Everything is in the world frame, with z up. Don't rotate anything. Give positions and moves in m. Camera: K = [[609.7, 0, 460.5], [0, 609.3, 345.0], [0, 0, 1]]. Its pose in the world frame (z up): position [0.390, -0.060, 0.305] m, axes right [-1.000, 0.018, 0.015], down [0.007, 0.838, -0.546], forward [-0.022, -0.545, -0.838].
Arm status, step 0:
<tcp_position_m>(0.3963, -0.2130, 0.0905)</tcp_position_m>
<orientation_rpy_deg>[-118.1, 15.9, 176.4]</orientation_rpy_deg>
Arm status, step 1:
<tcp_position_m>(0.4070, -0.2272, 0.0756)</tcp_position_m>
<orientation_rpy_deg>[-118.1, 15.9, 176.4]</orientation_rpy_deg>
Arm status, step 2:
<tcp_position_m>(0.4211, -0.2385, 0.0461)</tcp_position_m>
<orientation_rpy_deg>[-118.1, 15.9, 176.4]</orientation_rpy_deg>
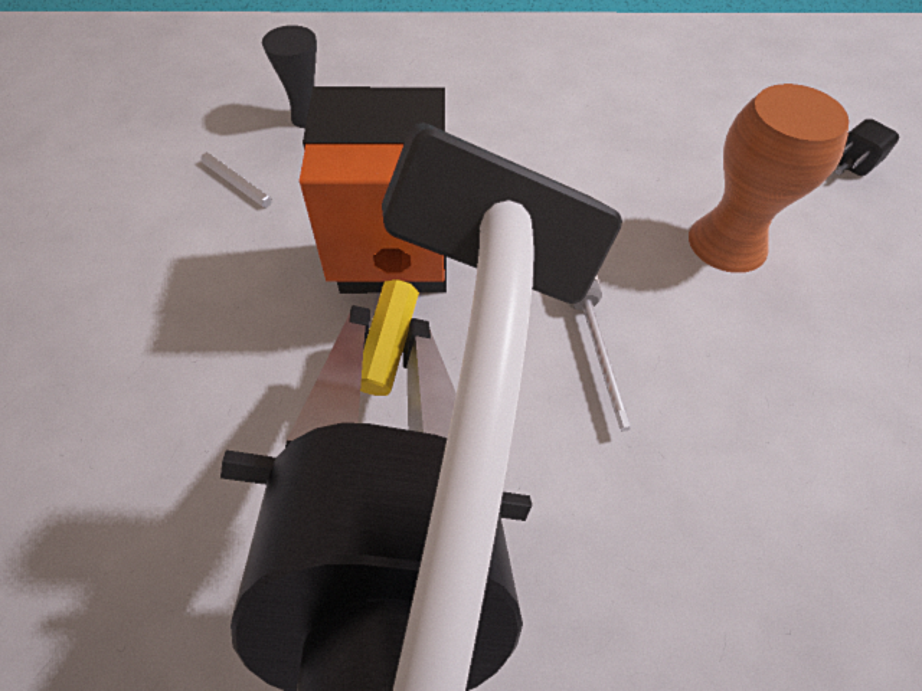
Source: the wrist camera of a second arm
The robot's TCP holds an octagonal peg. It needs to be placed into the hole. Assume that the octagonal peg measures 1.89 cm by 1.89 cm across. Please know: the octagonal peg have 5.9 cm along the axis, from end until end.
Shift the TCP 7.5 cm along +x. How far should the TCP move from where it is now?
(0.0750, 0.0000, 0.0000)
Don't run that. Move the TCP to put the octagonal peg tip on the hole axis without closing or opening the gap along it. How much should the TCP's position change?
(0.0043, 0.0000, 0.0099)
